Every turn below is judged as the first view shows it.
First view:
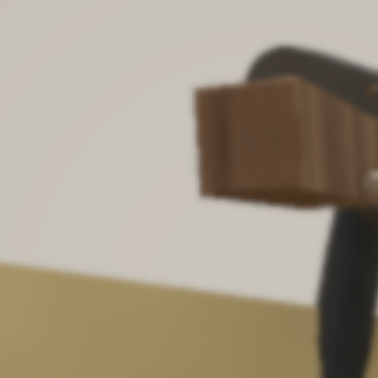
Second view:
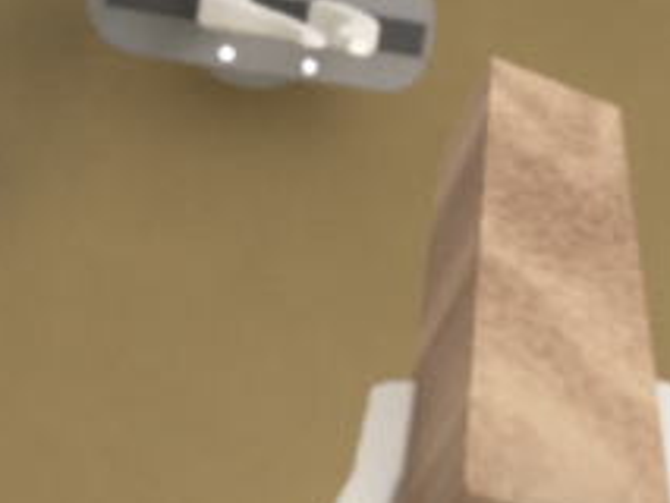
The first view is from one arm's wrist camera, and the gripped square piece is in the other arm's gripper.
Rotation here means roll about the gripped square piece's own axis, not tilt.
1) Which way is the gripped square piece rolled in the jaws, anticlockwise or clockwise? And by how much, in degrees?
anticlockwise, 24.3°
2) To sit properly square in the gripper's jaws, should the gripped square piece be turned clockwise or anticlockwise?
clockwise
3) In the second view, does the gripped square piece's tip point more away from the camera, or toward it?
away
